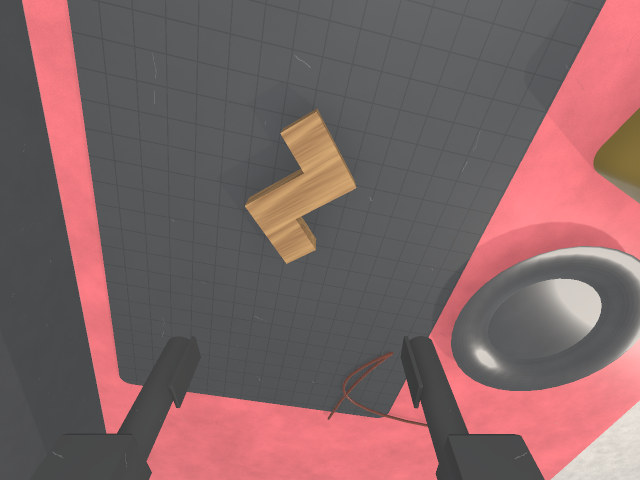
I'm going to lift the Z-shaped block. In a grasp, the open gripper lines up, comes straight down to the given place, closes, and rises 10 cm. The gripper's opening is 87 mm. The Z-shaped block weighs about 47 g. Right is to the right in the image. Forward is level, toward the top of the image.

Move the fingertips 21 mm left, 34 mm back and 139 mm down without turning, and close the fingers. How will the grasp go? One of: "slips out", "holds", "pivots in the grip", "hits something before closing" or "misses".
holds
